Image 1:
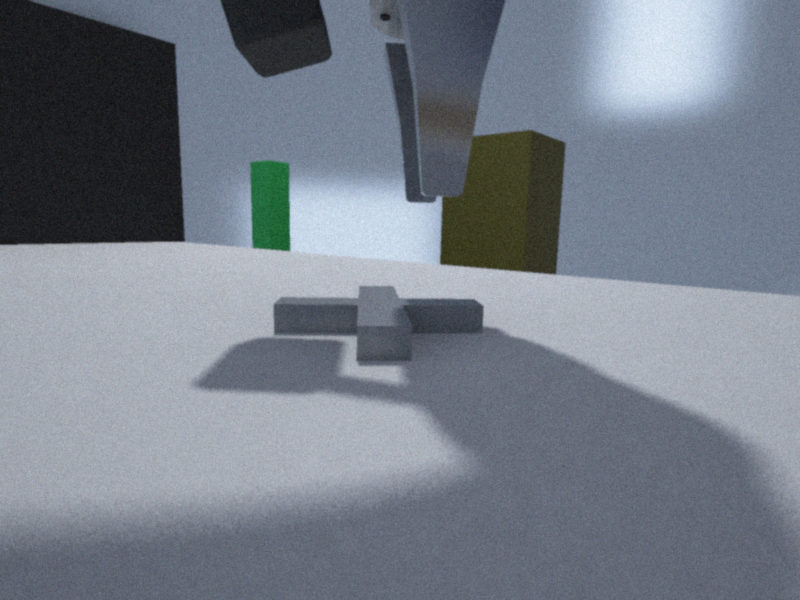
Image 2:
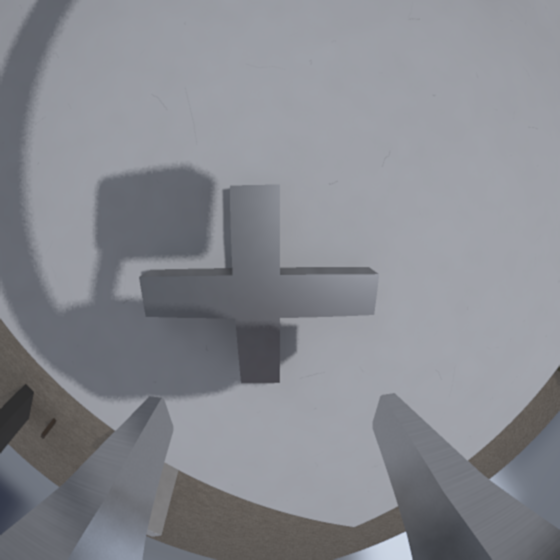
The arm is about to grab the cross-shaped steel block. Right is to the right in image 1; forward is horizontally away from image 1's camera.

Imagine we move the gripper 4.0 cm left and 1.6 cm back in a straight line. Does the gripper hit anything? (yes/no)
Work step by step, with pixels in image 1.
Path of the gripper's tip: [429, 199] to [340, 196]
Height above the table: 6.0 cm to 6.0 cm
Nothing is in the way.
Answer: no
